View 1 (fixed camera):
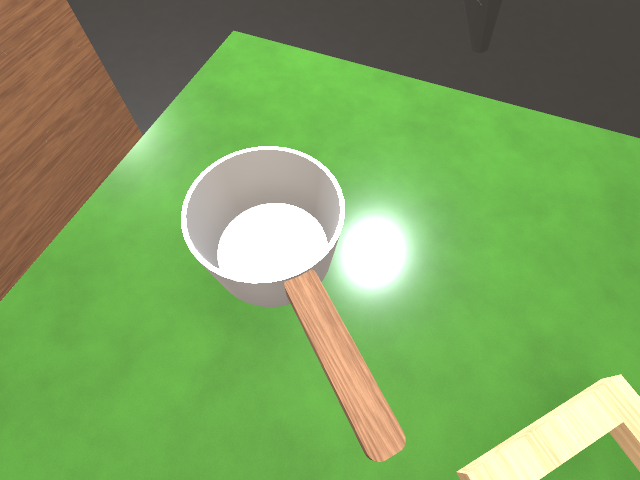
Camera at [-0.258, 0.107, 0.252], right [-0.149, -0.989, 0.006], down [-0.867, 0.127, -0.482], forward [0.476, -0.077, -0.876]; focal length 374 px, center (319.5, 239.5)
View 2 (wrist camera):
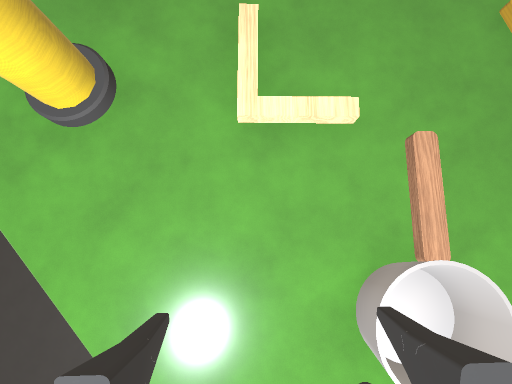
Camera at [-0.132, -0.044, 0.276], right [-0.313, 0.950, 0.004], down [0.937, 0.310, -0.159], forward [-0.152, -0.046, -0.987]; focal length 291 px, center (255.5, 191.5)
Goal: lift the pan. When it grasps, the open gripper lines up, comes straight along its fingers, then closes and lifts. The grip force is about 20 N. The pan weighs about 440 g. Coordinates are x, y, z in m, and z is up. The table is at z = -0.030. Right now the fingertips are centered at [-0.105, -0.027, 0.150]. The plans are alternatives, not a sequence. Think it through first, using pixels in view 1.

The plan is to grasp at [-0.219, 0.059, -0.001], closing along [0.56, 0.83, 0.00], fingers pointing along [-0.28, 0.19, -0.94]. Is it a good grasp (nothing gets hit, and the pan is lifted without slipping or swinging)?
Open fingertips: [322, 337] and [444, 396]
Their height above the table: 0.029 m
Way in: a finger hits the pan at [331, 304].
Answer: No.

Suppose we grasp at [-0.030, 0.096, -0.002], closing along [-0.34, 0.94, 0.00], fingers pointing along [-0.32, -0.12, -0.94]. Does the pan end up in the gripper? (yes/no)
Open fingertips: [247, 171] and [333, 137]
Their height above the table: 0.028 m
Way in: clear.
Between the pads: nothing. They close 0.012 m to the side of it.
Answer: no
